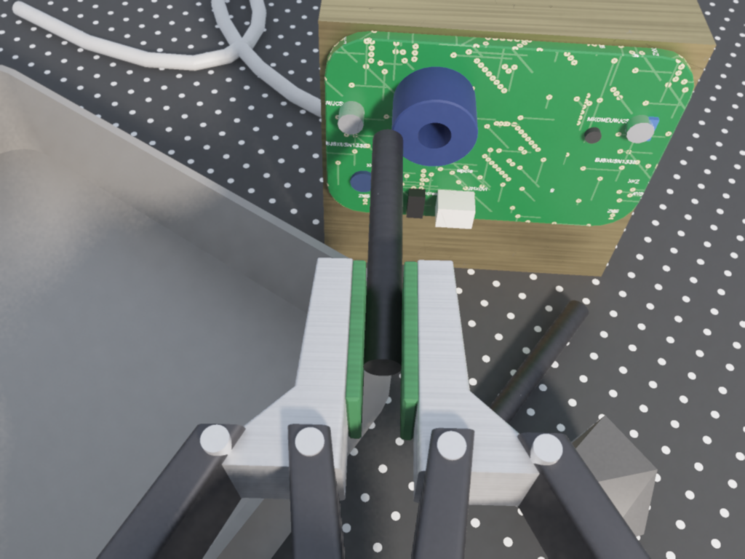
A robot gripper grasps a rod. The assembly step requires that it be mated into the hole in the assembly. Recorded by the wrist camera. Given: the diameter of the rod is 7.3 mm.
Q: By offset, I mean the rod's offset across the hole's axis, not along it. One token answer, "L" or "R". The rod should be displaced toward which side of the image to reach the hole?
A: R

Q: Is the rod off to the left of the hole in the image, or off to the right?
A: It's off to the left.

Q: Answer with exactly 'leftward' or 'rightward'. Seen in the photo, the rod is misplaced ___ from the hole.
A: leftward

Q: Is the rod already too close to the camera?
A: Yes

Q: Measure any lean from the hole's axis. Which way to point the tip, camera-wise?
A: Away from the camera.
